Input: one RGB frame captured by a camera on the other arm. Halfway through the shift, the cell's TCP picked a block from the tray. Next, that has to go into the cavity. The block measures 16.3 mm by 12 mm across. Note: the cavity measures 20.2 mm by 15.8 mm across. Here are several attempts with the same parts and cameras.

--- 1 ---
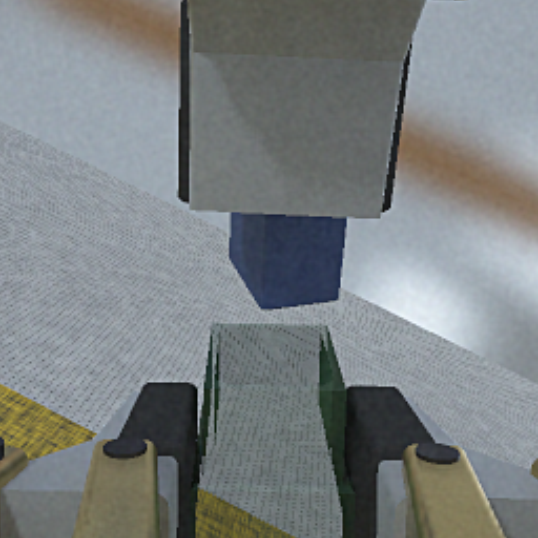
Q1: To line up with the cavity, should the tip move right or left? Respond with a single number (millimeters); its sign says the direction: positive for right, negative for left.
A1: -1.0
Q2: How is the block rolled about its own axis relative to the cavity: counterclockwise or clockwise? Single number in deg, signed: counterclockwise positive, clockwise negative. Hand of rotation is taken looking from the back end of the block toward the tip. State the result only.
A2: 18.3
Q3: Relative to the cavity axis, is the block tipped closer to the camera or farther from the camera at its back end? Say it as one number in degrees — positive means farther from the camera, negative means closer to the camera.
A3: -11.5
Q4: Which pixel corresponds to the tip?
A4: (281, 279)

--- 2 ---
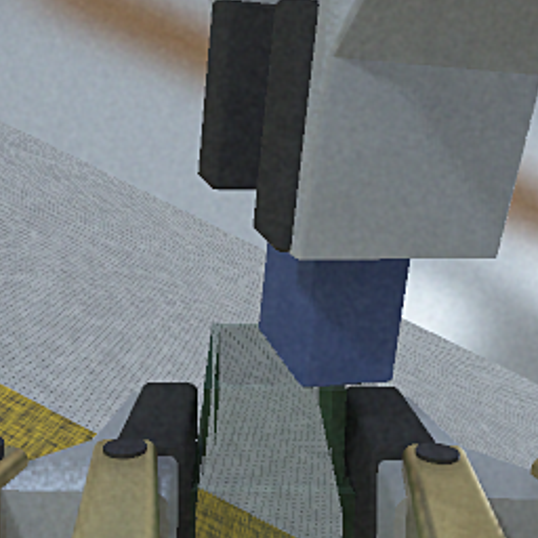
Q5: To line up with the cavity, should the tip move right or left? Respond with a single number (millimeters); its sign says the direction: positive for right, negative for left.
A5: -6.6
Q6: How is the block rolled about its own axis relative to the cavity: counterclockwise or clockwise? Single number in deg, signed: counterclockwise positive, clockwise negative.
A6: 17.5
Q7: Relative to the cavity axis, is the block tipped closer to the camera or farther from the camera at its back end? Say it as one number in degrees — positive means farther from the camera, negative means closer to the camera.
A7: -2.0
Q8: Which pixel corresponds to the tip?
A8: (321, 354)

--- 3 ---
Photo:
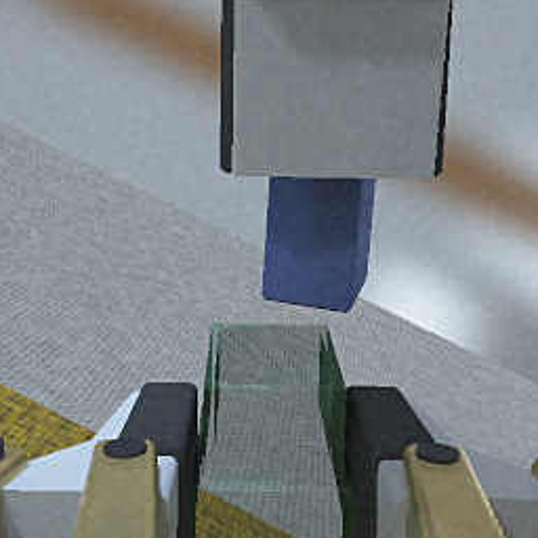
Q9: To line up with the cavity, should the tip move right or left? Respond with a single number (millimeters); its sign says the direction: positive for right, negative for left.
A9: -6.1
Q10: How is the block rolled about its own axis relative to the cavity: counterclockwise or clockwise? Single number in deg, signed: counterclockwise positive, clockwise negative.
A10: -17.1
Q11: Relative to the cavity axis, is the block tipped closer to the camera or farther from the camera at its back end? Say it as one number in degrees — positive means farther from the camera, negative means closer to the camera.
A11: 0.2
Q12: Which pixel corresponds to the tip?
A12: (316, 289)

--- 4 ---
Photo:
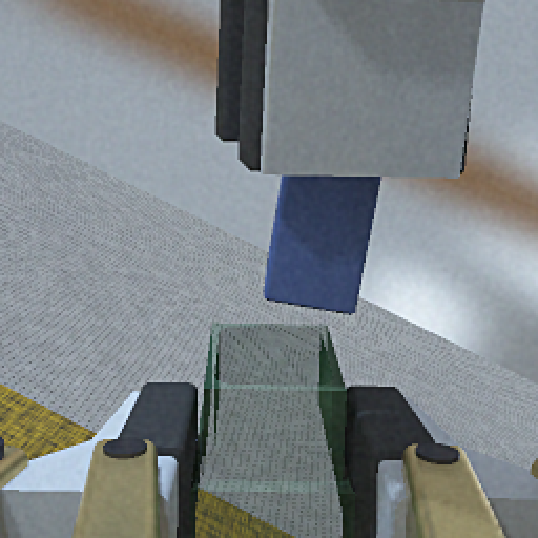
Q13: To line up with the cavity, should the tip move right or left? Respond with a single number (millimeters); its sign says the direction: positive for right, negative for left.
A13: -4.7
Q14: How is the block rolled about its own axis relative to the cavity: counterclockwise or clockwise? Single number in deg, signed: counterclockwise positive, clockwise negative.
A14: -3.1
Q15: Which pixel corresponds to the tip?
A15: (307, 288)

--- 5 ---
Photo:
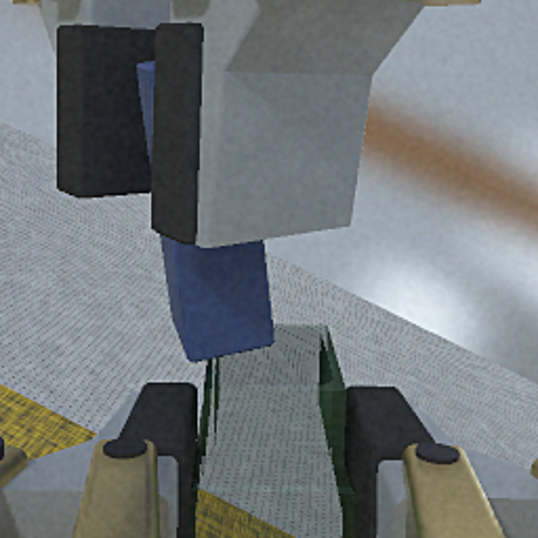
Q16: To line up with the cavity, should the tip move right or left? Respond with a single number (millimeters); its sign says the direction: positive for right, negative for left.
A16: 7.4
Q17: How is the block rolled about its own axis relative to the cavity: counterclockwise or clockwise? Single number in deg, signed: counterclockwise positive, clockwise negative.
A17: 14.1
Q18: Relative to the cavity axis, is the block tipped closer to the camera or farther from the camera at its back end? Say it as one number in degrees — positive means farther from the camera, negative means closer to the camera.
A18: -2.6
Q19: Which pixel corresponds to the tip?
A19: (220, 331)

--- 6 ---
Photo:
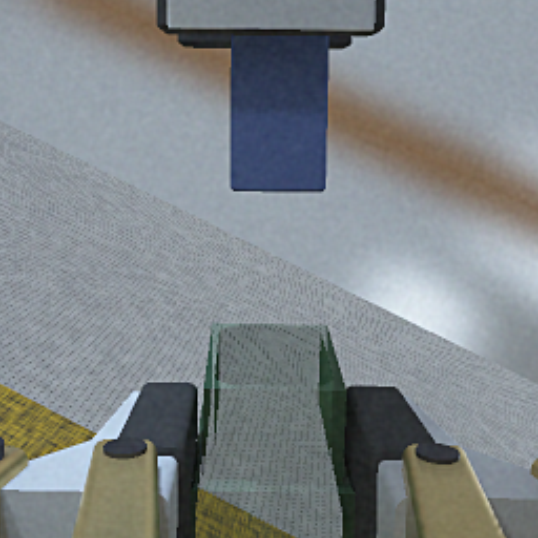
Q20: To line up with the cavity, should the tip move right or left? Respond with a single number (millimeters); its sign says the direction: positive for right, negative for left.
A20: 0.1
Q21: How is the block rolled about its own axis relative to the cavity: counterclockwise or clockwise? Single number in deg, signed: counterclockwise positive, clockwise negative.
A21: 0.0
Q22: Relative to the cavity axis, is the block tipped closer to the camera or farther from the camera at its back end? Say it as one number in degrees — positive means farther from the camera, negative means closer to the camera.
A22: 3.0
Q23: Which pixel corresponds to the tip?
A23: (275, 184)

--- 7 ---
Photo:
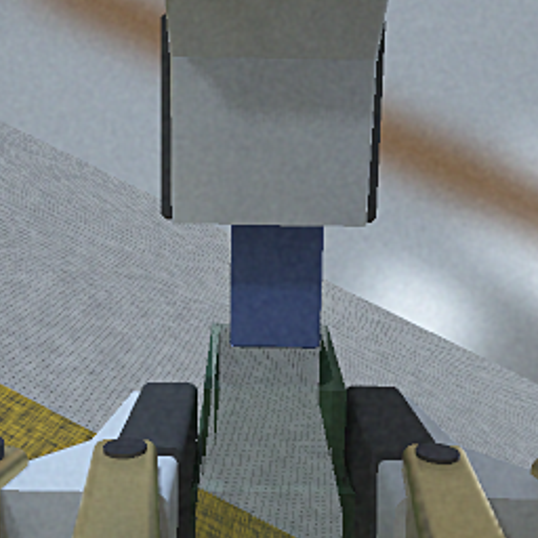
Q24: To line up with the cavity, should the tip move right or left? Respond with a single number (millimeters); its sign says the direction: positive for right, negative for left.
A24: 0.0
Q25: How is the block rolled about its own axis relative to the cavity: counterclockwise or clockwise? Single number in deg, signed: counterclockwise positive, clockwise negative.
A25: 0.0
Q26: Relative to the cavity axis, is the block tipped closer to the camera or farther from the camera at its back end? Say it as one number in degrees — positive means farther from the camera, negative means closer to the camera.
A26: 0.0
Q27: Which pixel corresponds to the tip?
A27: (272, 325)

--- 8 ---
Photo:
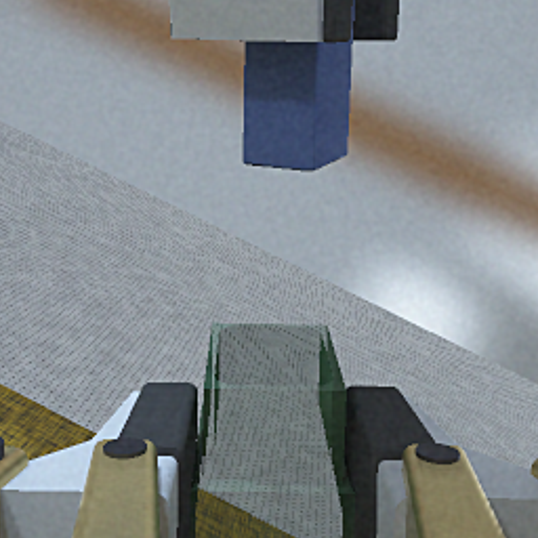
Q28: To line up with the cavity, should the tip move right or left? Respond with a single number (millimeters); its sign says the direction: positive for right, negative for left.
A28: -3.0
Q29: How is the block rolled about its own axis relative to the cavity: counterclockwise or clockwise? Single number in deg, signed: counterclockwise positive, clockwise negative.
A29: -26.3
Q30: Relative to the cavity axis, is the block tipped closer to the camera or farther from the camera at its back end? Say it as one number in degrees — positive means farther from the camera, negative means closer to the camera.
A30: -2.1
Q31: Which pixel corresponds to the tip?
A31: (296, 160)
